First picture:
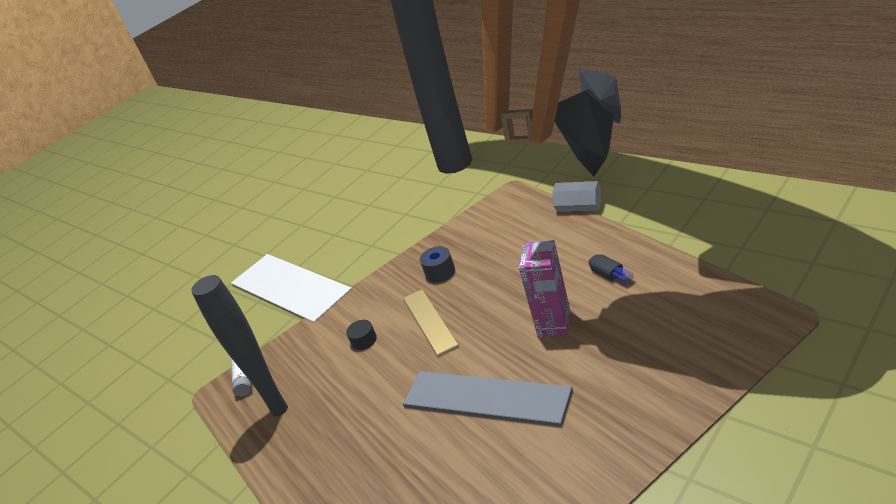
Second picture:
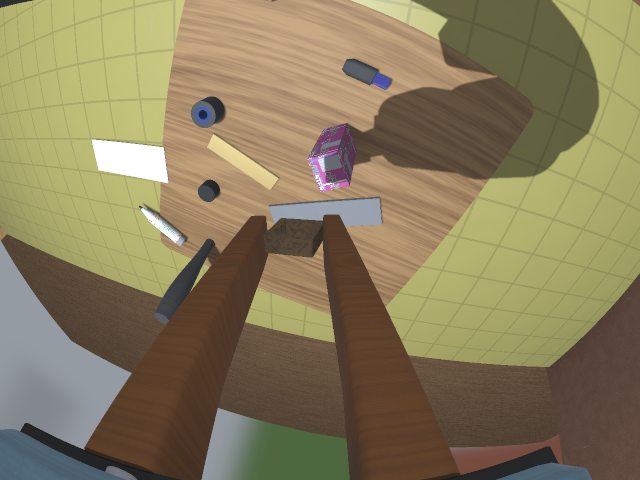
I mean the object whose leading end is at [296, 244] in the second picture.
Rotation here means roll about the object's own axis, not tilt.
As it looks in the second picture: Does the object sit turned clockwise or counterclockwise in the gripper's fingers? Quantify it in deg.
Clockwise, 15.6 degrees
